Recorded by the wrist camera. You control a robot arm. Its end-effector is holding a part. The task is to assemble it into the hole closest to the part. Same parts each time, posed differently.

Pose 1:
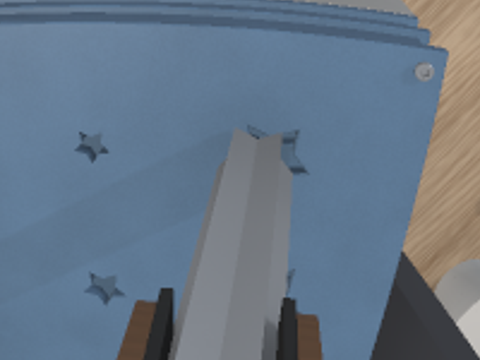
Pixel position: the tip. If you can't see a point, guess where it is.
(256, 158)
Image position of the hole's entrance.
(270, 159)
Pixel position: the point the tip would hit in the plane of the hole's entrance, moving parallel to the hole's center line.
(256, 156)
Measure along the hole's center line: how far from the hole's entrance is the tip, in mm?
1.1 mm

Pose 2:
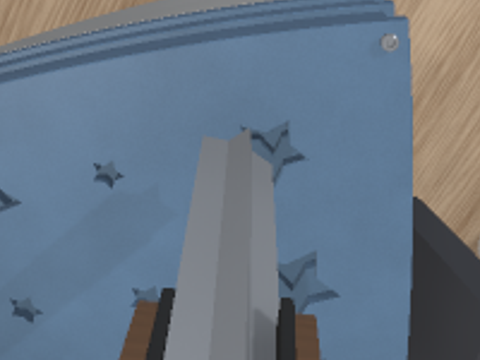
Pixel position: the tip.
(232, 160)
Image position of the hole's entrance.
(269, 153)
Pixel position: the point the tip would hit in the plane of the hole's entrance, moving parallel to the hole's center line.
(235, 140)
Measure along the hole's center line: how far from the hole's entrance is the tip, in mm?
11.7 mm
